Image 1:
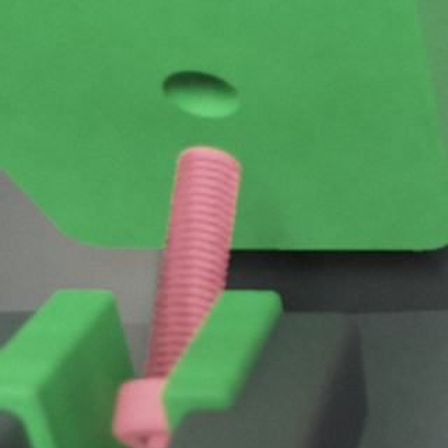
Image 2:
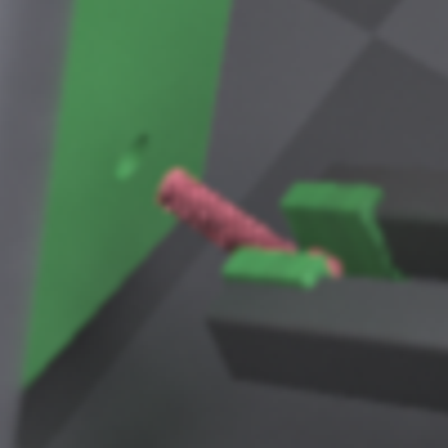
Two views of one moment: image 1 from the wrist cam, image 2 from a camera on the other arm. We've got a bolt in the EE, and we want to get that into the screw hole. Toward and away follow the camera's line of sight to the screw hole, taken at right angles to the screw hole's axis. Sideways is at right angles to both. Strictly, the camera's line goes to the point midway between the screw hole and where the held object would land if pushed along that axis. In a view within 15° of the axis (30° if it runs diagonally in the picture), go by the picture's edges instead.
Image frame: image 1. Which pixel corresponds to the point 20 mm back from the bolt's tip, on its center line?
(182, 349)

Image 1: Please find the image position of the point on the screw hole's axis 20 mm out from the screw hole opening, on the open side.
(173, 275)

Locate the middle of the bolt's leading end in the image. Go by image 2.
(168, 186)

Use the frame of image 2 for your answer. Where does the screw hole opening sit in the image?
(132, 156)

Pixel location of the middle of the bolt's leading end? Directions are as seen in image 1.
(209, 163)

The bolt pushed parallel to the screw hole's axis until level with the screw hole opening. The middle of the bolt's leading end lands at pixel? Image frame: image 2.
(134, 163)

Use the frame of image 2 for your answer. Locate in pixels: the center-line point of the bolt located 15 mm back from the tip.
(247, 241)

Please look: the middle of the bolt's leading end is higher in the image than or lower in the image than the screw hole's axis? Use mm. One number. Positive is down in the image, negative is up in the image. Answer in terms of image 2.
0.6

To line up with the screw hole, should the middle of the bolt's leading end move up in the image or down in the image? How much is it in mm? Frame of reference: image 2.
up, 0.6 mm

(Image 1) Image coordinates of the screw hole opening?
(202, 94)

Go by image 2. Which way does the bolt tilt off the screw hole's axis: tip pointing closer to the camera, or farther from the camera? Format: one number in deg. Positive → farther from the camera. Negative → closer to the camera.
0.0

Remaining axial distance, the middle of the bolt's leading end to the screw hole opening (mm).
6.5 mm

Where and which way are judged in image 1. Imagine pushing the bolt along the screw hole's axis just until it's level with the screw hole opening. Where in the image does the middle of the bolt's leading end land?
(218, 108)

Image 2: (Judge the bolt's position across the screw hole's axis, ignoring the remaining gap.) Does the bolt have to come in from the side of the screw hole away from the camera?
Yes
